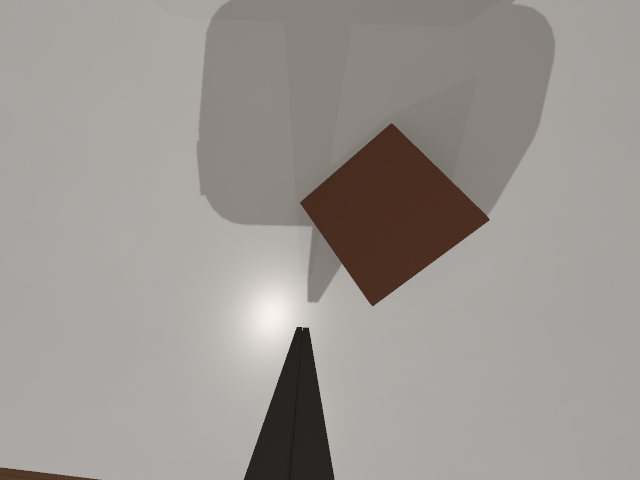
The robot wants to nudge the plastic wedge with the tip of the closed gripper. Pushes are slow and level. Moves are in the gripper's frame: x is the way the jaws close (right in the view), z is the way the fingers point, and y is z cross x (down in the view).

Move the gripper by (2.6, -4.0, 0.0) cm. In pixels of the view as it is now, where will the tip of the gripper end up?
(367, 256)

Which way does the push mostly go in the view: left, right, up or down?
up

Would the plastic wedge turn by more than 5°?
No
